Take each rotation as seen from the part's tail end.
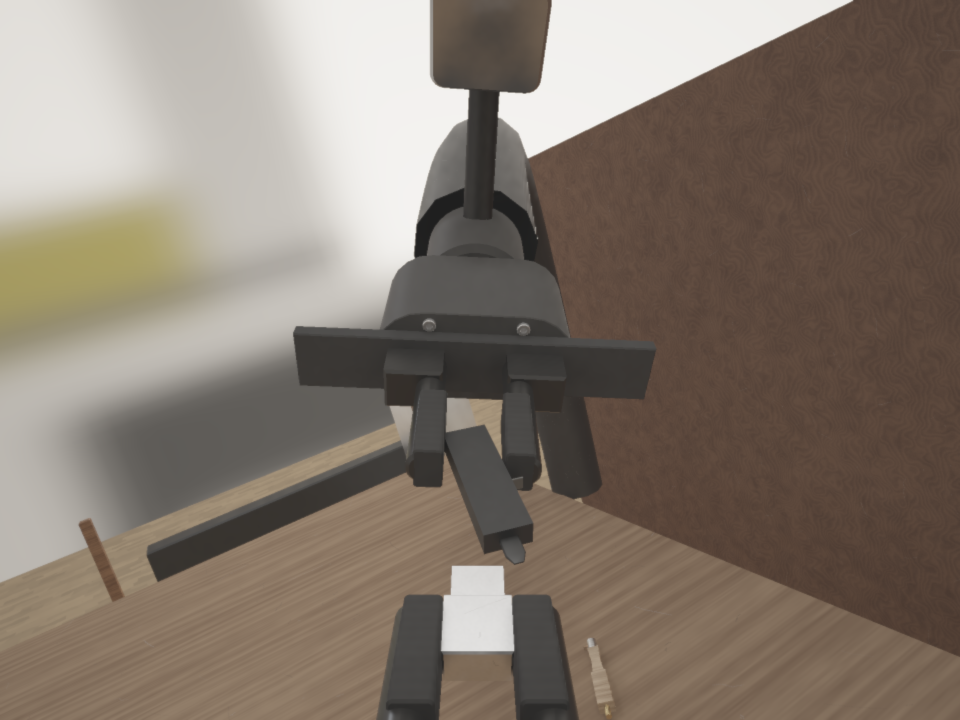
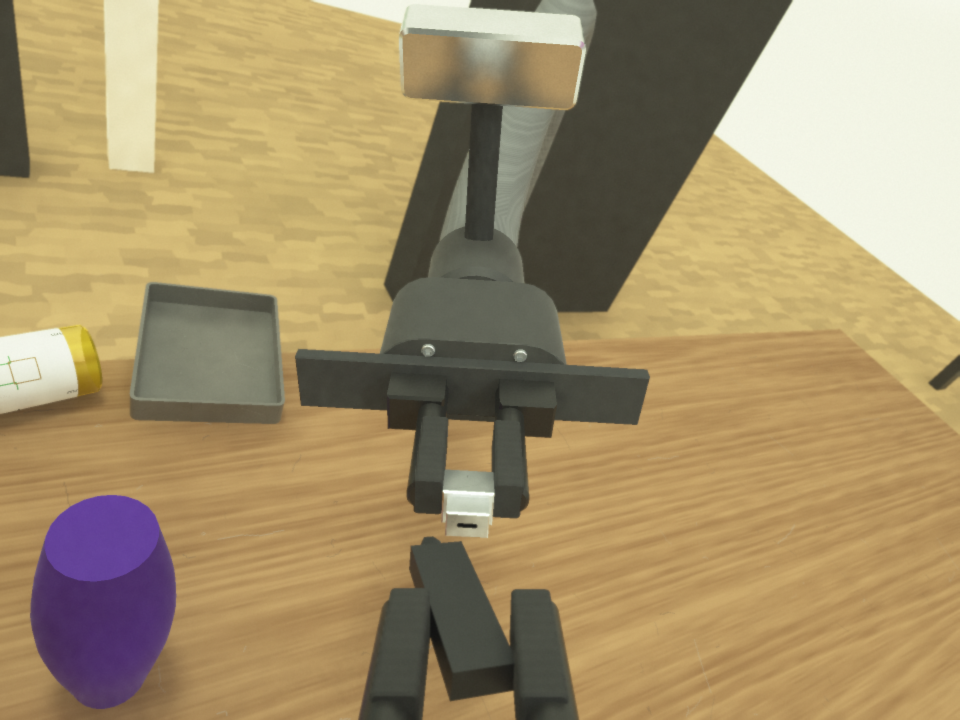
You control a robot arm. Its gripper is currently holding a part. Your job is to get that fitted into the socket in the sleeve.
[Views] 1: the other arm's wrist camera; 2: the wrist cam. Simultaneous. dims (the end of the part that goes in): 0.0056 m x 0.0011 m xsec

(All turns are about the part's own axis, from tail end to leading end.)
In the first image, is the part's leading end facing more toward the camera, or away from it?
Toward

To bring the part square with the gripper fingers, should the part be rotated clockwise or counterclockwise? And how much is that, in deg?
5° counterclockwise
